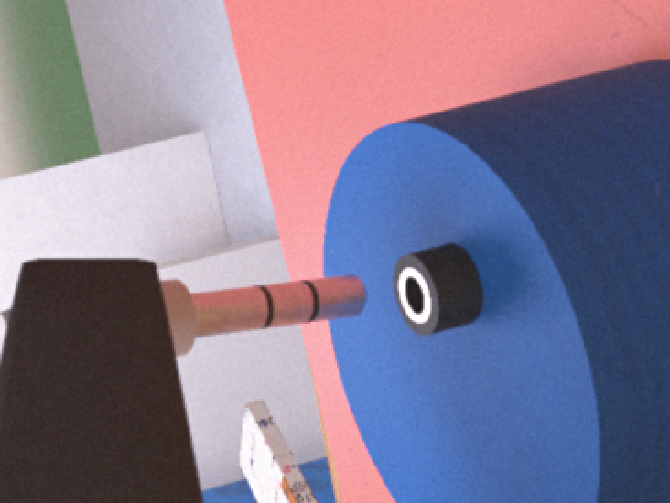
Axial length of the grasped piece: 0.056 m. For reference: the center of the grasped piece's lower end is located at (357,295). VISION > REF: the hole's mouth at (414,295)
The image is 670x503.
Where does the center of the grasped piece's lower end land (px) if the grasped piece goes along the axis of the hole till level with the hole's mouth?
(424,277)
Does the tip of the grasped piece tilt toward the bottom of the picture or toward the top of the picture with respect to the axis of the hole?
down
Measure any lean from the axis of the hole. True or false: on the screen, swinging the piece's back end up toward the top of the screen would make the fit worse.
True
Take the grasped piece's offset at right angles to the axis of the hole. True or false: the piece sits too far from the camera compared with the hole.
False
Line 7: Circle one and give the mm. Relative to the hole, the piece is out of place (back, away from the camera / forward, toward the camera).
Forward, toward the camera, 4 mm
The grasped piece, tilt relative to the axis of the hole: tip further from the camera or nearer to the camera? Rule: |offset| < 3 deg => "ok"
further
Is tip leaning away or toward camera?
away
